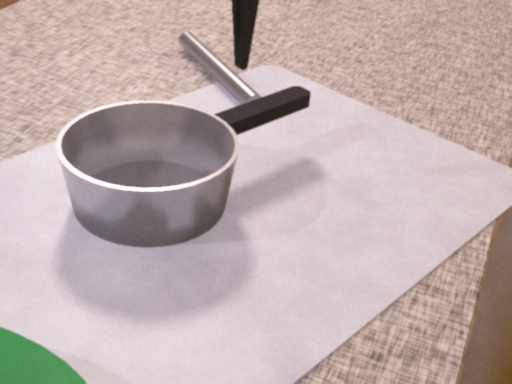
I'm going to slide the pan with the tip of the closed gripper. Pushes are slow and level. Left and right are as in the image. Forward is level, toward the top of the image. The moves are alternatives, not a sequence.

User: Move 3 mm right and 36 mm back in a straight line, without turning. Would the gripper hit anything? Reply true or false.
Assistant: false

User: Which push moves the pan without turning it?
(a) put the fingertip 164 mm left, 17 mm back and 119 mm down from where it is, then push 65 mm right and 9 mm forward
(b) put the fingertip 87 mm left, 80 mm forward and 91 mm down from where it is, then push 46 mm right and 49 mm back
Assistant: (a)

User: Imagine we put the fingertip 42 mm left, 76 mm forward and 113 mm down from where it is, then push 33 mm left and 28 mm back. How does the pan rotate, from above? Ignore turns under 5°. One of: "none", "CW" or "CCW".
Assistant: CCW

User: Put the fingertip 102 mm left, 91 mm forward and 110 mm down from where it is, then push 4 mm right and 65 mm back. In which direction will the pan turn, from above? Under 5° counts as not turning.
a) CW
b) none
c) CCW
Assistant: c

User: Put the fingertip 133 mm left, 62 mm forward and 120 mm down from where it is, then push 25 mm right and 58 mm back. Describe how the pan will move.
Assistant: It slides, and turns counterclockwise by about 20° (seen from above).

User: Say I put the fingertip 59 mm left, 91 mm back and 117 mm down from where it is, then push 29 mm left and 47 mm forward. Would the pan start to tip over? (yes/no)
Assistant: no

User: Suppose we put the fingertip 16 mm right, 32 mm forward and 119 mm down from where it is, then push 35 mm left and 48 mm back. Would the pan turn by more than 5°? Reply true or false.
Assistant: true

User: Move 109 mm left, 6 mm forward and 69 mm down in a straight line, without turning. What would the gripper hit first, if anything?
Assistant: Nothing

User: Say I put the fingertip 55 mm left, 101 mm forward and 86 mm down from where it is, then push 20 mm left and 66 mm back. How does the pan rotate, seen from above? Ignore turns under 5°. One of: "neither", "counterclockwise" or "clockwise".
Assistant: counterclockwise

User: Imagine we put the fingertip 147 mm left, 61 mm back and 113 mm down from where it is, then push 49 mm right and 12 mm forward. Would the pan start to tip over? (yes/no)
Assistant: no
